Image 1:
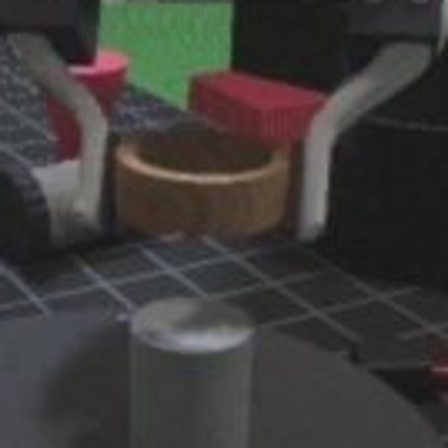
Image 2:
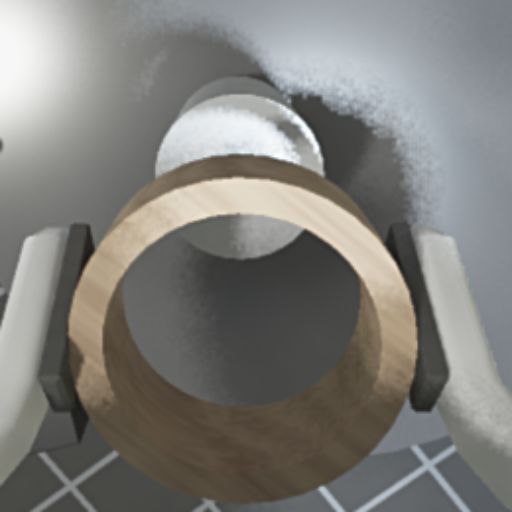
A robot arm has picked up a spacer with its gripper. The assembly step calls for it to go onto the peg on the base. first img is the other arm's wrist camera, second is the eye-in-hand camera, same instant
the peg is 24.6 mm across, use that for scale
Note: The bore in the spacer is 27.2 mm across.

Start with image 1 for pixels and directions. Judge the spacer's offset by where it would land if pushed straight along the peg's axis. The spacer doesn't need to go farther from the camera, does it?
No, it doesn't.
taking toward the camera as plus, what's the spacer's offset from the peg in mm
-9 mm
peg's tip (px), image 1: [191, 323]
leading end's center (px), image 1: [200, 207]
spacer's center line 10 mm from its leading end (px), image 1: [203, 158]
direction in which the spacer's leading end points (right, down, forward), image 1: [-0.02, 0.89, 0.46]
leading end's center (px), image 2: [241, 297]
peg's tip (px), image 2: [239, 177]
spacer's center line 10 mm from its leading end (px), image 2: [241, 342]
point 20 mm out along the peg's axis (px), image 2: [241, 219]
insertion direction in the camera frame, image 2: [0.02, -0.13, 0.99]
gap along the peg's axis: 22 mm
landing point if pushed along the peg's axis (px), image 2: [239, 235]
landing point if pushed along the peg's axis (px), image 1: [197, 304]
